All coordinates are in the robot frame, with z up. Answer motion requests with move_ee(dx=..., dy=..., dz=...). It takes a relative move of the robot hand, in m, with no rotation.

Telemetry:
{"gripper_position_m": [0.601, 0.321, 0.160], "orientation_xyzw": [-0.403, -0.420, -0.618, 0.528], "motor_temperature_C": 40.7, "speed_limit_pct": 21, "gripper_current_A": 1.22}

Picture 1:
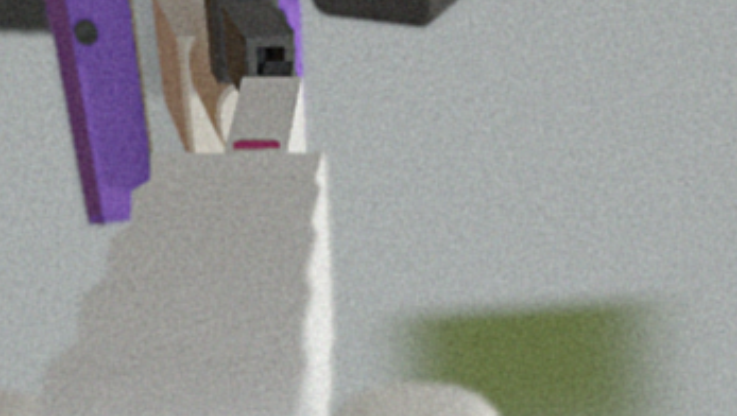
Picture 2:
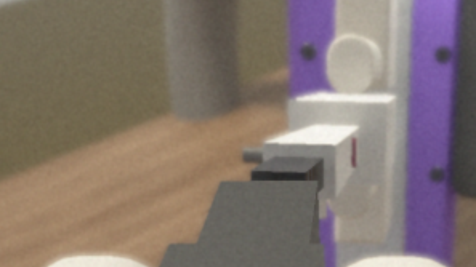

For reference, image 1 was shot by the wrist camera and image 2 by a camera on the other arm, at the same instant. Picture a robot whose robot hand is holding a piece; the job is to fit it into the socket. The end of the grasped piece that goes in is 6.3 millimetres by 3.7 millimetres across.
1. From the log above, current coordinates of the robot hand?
[0.601, 0.321, 0.160]
